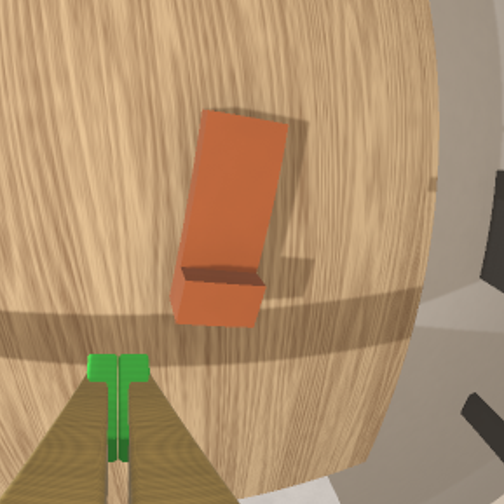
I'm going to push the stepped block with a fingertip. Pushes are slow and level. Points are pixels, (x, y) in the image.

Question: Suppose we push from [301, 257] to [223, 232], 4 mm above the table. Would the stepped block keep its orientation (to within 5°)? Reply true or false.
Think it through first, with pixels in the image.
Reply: In the image, it goes mostly left.
The center of mass is at [225, 235]. Projected to the push's height, it's at [222, 231].
The push's line passes through the center of mass.
Pushing left, through the center of mass, slides it with almost no turn.
Answer: true
